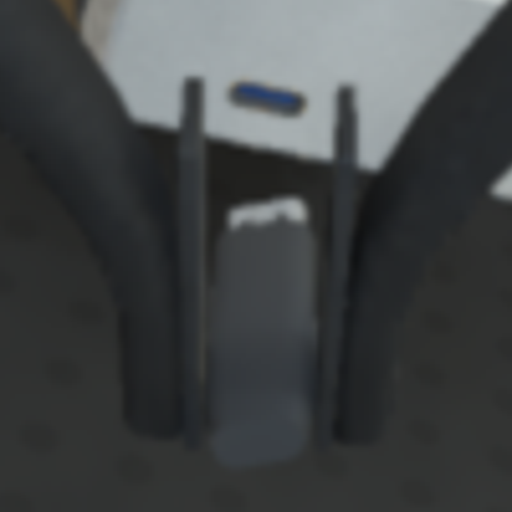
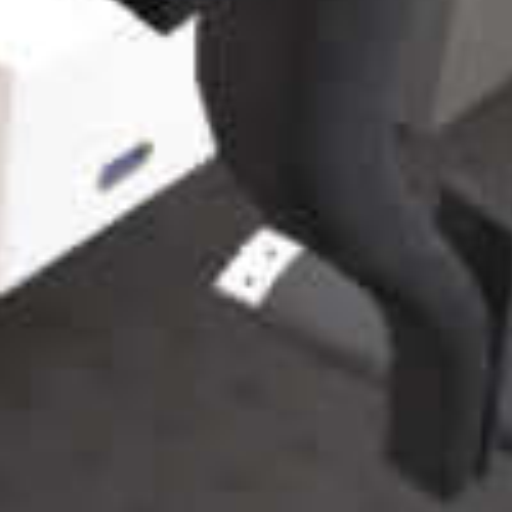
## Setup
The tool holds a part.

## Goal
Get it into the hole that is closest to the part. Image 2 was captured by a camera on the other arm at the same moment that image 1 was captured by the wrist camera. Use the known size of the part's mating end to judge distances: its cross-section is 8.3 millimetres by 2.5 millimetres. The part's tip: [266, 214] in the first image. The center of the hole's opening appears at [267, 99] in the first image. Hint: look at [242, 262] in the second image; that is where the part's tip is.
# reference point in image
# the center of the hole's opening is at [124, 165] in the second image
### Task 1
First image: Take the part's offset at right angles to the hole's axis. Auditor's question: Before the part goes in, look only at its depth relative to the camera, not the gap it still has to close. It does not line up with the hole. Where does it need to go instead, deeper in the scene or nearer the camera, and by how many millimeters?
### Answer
Nearer the camera, 2.7 mm
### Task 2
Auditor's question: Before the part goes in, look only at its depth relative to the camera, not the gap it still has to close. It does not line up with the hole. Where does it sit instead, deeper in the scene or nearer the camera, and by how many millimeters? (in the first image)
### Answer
Deeper in the scene, 2.7 mm
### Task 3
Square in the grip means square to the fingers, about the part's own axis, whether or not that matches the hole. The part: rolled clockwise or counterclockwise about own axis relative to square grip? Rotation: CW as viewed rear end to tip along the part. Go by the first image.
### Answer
Counterclockwise
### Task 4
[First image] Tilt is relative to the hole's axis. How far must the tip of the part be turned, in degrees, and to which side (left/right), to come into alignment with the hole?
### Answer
5 degrees, left
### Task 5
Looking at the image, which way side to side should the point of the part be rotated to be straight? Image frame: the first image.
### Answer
Left
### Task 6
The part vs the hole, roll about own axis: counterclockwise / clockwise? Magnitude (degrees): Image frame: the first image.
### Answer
Counterclockwise, 31 degrees
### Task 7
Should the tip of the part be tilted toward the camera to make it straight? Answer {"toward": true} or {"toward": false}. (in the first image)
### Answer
{"toward": true}
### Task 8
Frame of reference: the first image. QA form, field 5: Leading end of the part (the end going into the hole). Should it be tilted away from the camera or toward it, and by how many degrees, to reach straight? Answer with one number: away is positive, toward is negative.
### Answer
-13°
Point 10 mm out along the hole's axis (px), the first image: [278, 154]
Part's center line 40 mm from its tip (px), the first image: [258, 428]
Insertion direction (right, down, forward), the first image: [-0.17, -0.72, 0.68]
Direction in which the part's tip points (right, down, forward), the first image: [-0.06, -0.55, 0.83]
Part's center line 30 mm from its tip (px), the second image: [465, 373]
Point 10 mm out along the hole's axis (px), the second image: [201, 204]
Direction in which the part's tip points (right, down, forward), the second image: [-0.62, -0.32, 0.72]
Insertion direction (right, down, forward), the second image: [-0.75, -0.40, 0.52]
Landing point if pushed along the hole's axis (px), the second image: [116, 196]
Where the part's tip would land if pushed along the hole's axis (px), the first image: [250, 121]
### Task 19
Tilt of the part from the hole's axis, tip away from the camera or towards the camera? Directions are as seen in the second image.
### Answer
Away
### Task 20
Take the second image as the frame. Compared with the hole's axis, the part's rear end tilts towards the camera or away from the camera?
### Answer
Towards
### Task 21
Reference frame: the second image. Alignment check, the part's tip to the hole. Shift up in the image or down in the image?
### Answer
Up
